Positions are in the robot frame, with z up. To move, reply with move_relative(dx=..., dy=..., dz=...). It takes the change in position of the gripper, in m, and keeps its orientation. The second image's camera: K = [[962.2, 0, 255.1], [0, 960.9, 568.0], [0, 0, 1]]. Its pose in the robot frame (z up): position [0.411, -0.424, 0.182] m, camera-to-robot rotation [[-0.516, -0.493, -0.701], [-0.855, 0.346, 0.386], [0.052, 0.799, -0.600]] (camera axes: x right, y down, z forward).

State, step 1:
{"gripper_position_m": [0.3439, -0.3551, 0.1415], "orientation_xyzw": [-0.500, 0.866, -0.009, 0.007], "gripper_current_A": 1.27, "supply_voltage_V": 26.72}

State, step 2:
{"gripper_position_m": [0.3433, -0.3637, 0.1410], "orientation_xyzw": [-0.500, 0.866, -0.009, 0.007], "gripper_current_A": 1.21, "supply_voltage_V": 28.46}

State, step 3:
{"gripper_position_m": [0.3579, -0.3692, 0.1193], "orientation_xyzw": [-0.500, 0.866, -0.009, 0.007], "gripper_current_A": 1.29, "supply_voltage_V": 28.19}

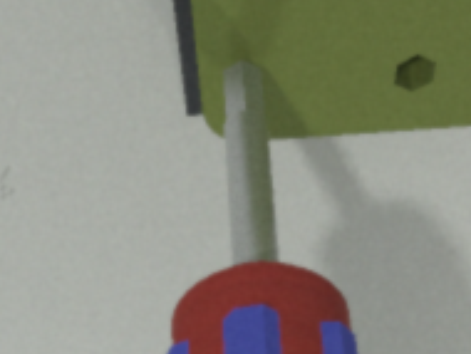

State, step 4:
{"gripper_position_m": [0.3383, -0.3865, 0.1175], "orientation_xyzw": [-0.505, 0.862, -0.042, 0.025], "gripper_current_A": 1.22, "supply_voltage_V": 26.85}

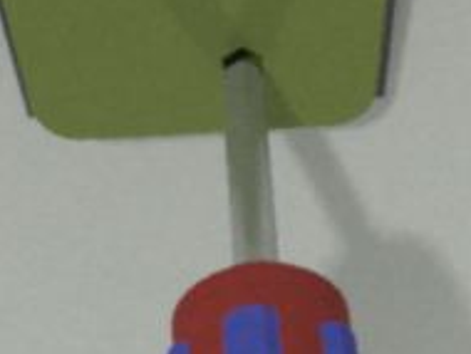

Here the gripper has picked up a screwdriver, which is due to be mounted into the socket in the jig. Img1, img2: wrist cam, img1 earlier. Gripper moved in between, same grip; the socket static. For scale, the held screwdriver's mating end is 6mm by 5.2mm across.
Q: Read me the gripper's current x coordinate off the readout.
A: 0.3383
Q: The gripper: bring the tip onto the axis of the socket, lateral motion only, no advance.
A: move_relative(dx=0.0000, dy=-0.0002, dz=0.0000)
